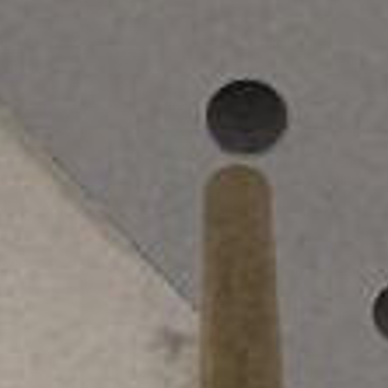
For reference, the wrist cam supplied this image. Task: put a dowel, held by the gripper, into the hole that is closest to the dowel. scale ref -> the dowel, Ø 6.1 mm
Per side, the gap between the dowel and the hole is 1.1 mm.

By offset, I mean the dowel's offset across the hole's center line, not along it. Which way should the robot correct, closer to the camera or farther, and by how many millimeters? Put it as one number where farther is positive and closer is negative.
+1.5 mm

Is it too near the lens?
Yes

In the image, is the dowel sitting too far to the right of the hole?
No

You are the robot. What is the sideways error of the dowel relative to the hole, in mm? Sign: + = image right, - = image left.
-1.0 mm
